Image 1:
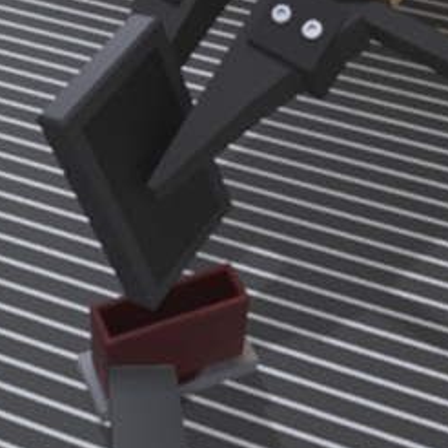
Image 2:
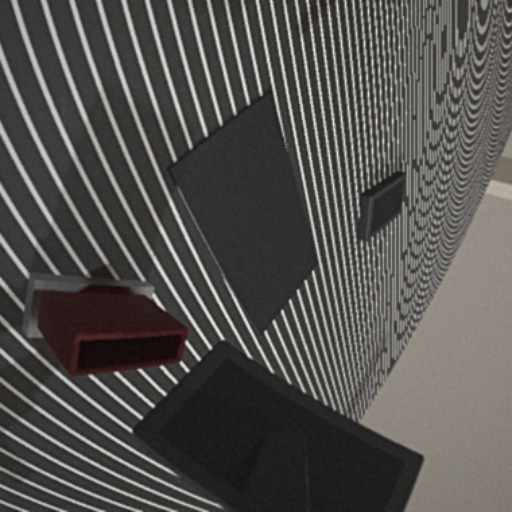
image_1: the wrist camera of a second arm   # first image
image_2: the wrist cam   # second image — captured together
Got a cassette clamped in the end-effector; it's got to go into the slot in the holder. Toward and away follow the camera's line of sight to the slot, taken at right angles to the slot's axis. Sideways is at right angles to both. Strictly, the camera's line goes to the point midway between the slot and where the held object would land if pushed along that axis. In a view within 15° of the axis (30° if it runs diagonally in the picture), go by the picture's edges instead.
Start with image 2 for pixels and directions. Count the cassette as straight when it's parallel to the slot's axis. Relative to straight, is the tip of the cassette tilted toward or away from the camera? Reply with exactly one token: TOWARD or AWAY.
TOWARD
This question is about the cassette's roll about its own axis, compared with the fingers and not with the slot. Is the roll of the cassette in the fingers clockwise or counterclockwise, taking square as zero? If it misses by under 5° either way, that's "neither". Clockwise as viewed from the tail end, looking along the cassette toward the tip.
neither
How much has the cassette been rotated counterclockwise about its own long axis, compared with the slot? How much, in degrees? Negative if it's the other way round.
+31.6
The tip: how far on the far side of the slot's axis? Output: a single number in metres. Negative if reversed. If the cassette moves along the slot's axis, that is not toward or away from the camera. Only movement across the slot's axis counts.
-0.0031
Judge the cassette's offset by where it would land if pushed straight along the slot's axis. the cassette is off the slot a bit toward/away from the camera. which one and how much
toward, 3.1 mm
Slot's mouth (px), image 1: (170, 301)
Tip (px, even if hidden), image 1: (183, 254)
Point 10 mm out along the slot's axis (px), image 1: (171, 278)
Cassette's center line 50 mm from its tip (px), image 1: (118, 108)
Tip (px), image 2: (178, 387)
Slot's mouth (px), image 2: (134, 352)
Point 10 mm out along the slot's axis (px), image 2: (154, 370)
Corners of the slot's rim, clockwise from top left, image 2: (81, 341), (183, 334), (177, 358), (77, 370)
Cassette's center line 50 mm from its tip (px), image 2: (350, 496)
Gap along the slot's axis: 0.0221 m
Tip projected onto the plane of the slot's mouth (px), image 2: (130, 344)
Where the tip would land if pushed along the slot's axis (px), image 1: (180, 307)
